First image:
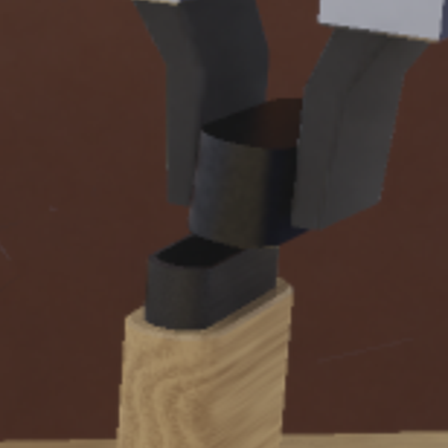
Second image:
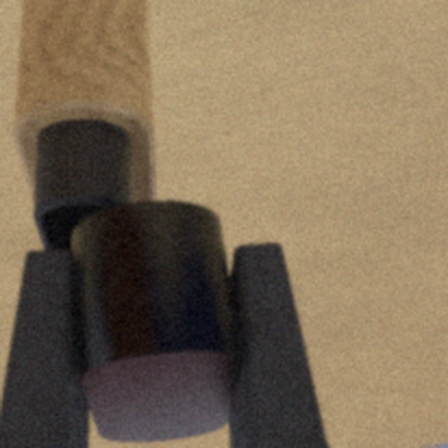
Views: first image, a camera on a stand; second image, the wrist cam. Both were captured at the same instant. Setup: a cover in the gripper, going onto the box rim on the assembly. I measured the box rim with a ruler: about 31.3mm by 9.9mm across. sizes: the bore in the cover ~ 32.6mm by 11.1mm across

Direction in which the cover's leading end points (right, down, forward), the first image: [-0.12, 0.96, 0.27]
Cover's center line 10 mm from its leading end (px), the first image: [278, 153]
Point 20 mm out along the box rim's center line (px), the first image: [226, 108]
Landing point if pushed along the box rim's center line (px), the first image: [265, 244]
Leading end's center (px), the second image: [149, 275]

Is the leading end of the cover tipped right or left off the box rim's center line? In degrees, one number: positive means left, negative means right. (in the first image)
3.9

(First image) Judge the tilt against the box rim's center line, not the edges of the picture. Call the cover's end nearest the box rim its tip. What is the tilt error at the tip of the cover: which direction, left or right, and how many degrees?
Left, 3.9°
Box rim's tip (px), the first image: [216, 242]
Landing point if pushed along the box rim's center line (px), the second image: [147, 242]
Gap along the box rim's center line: 3.8 mm
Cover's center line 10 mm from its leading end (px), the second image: [158, 363]
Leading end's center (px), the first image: [267, 219]
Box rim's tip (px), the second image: [91, 257]

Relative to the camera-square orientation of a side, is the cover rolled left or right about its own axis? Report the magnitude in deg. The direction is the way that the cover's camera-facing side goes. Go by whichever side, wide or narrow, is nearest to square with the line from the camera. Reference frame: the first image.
Left, 21.8°
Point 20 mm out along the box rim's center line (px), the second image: [91, 431]

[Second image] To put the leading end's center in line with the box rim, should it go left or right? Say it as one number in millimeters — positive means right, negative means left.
-6.0

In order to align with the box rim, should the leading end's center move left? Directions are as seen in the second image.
Yes

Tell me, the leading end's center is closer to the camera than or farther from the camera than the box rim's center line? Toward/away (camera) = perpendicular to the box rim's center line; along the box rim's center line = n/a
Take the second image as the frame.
Closer

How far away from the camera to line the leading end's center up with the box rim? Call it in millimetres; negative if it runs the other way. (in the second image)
3.9
